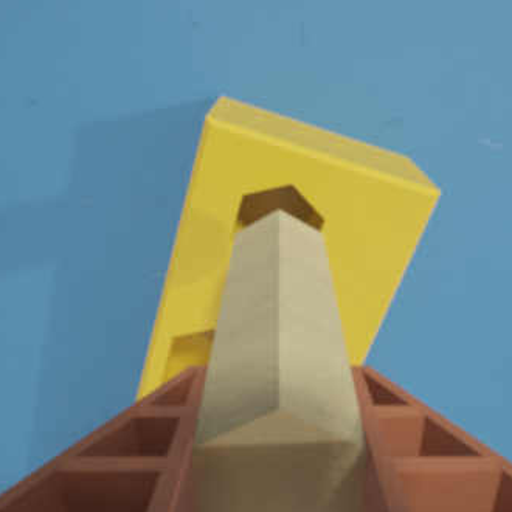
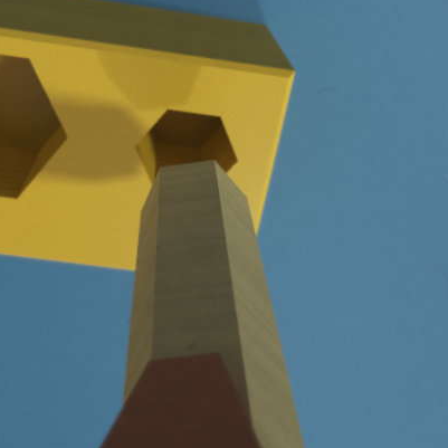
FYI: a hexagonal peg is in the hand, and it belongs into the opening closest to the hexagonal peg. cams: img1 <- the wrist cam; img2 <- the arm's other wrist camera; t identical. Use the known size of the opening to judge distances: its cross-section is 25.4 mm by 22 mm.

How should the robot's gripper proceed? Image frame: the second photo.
Turn the hexagonal peg 18 degrees clockwise, as seen from its back end. Then guide it straight in.
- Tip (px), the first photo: [278, 256]
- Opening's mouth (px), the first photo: [276, 229]
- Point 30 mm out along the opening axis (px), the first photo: [276, 278]
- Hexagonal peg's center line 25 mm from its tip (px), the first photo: [279, 309]
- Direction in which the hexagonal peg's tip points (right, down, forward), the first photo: [0.00, -0.45, 0.89]
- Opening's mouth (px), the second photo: [186, 153]
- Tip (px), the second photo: [193, 204]
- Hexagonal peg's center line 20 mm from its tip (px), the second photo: [198, 274]
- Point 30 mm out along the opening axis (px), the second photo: [191, 234]
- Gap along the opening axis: 20.2 mm
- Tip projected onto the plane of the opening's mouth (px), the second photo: [190, 155]
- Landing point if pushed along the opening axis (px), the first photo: [278, 226]
